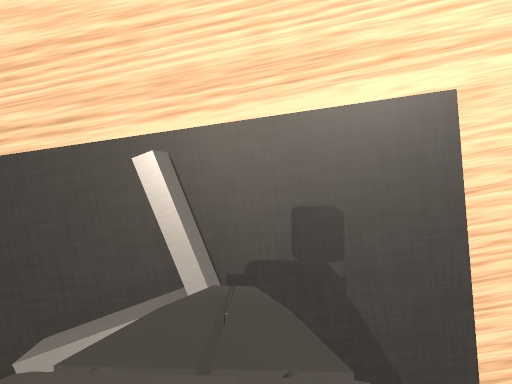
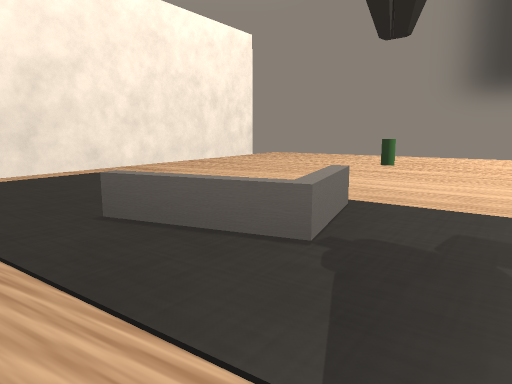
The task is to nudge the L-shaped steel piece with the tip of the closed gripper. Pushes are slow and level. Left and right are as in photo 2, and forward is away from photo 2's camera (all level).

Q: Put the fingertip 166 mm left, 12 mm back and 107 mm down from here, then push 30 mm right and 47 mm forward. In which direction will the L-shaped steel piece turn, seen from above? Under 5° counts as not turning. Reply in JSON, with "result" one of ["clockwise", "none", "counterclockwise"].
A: {"result": "clockwise"}
